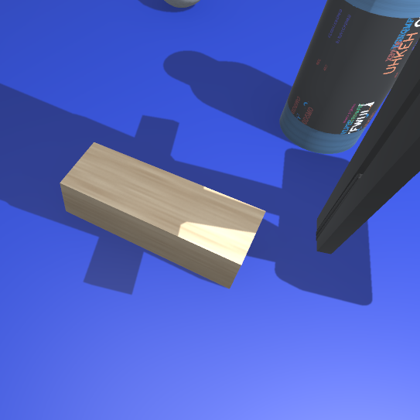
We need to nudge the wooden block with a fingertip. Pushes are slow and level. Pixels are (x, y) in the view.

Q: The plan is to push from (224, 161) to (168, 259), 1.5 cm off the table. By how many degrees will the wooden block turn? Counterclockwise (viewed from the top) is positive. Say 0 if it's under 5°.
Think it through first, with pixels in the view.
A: In the view, it goes mostly down.
The center of mass is at (157, 211). Projected to the push's height, it's at (158, 206).
The push's line passes right of the center of mass.
Pushing down, right of the center of mass, turns it clockwise.
Answer: -50
